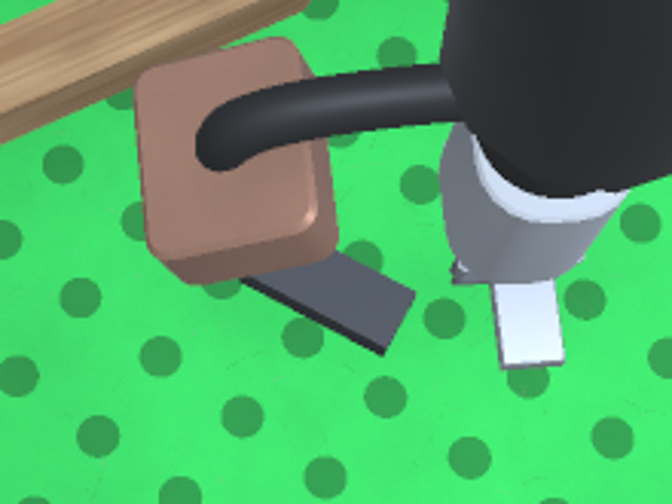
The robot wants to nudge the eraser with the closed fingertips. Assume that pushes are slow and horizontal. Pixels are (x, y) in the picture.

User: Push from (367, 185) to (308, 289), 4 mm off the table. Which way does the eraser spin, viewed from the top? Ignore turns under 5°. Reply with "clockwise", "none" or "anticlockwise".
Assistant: anticlockwise
